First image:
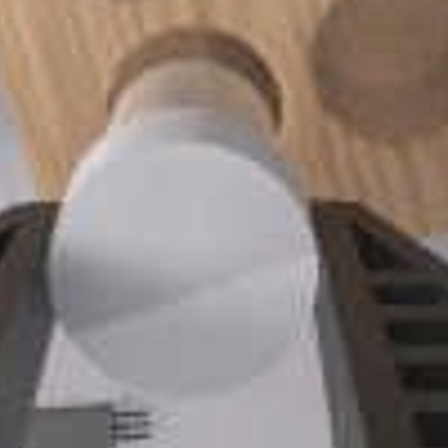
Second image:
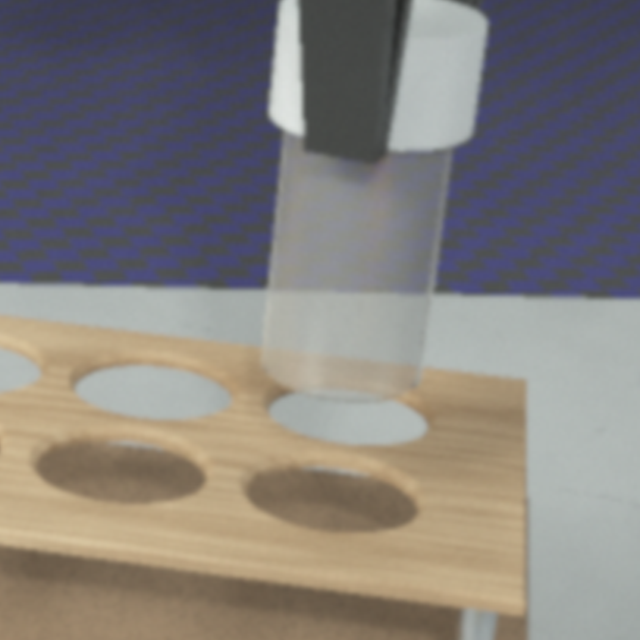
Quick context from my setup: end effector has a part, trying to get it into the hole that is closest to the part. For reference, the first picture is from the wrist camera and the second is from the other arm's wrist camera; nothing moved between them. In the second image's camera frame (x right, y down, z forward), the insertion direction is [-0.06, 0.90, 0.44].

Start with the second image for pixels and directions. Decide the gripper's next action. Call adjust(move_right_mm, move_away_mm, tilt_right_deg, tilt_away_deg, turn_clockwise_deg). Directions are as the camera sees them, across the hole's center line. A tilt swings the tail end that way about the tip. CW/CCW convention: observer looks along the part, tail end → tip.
adjust(0.9, 0.4, 0, 0, 0)
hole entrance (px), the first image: [198, 113]
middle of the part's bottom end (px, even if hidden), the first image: [191, 140]
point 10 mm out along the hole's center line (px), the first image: [197, 131]
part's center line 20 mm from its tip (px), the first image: [188, 184]
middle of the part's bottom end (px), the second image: [340, 374]
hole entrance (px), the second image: [333, 490]
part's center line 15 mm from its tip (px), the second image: [352, 269]
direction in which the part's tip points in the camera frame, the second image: [-0.06, 0.90, 0.43]
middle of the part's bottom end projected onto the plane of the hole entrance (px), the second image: [326, 491]
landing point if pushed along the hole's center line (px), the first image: [193, 108]
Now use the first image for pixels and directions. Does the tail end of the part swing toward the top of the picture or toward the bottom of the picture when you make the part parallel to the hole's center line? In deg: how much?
0°
